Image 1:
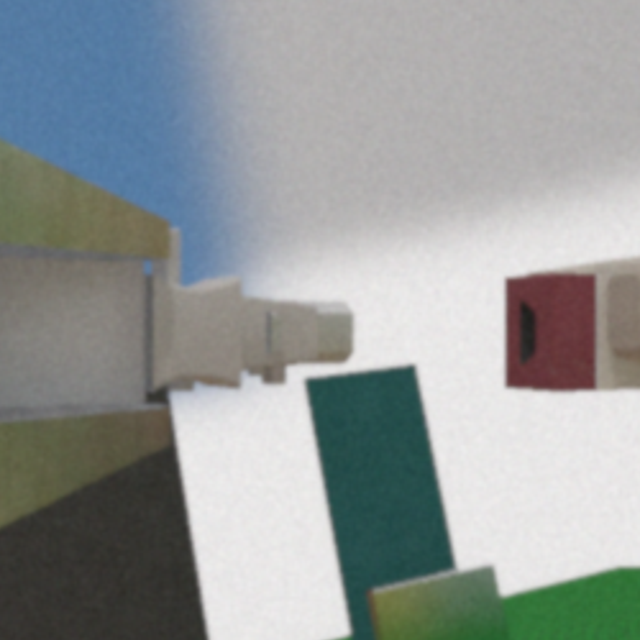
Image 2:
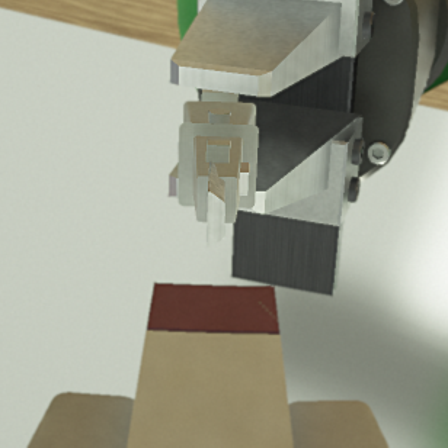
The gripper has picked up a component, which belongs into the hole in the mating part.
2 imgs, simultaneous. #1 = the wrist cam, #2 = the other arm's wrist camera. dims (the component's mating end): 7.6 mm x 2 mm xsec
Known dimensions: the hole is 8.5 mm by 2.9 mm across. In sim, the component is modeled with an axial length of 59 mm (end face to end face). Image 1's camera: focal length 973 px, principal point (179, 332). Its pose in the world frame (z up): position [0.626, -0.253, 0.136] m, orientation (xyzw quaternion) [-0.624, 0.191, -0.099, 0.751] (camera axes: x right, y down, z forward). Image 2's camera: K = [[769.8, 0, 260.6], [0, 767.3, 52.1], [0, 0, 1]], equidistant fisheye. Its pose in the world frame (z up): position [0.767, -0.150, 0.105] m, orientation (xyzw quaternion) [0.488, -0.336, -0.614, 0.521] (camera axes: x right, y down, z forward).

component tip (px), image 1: (350, 332)
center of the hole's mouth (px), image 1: (527, 332)
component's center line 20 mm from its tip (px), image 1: (195, 332)
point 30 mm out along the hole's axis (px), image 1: (327, 332)
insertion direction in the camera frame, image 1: [0.92, 0.00, 0.40]
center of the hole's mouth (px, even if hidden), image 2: (212, 358)
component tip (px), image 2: (215, 220)
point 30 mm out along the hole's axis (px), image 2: (216, 209)
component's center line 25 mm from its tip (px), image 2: (218, 145)
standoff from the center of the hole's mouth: 27 mm
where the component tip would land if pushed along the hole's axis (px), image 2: (212, 358)
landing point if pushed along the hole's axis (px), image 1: (527, 332)
